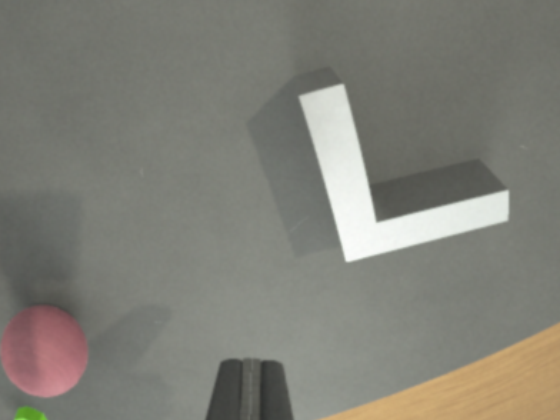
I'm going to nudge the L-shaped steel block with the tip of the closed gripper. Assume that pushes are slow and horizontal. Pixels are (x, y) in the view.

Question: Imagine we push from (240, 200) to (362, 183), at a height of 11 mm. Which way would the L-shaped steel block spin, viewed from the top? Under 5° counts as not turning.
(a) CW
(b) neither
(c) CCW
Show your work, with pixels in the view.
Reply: In the view, it goes mostly right.
The center of mass is at (385, 182). Projected to the push's height, it's at (382, 177).
The push's line passes through the center of mass.
Pushing right, through the center of mass, slides it with almost no turn.
Answer: b
